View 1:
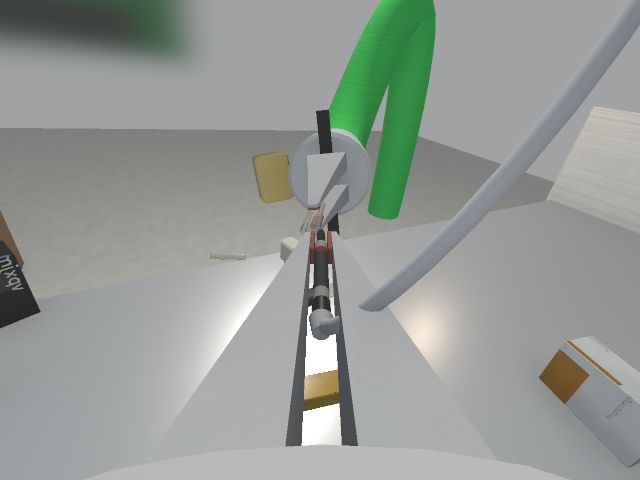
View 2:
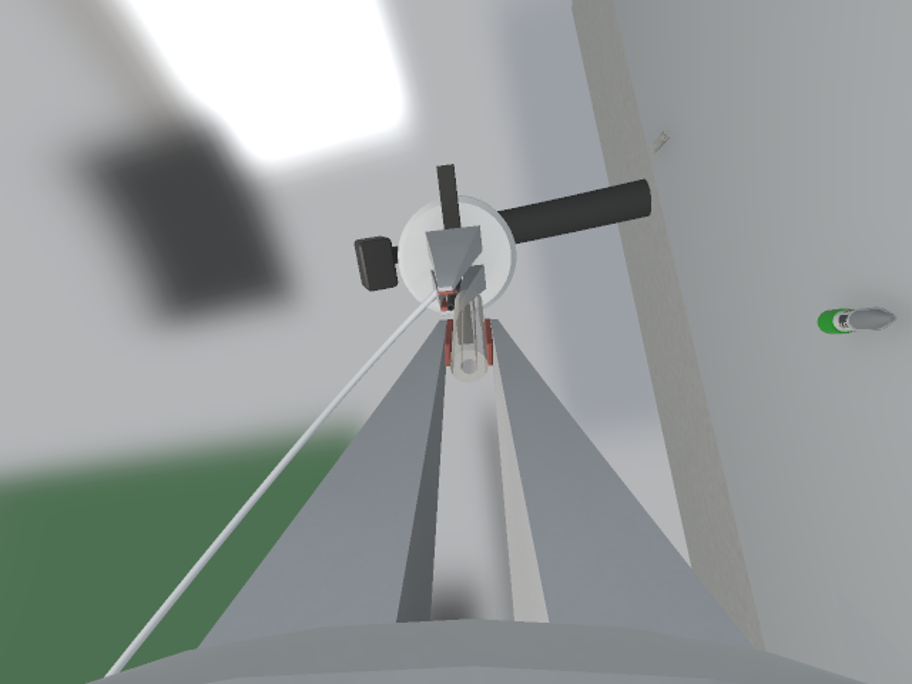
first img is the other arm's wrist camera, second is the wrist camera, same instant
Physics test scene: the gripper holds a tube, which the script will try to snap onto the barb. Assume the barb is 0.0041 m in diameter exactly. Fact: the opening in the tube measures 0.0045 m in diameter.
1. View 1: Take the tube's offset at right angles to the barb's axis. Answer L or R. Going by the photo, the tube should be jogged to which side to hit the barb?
R
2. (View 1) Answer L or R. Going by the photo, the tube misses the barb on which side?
L
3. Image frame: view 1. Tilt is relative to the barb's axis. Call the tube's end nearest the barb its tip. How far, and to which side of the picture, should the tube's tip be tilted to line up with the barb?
6° to the right
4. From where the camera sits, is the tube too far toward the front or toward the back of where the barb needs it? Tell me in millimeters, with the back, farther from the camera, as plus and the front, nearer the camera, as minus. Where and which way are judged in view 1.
+8.7 mm
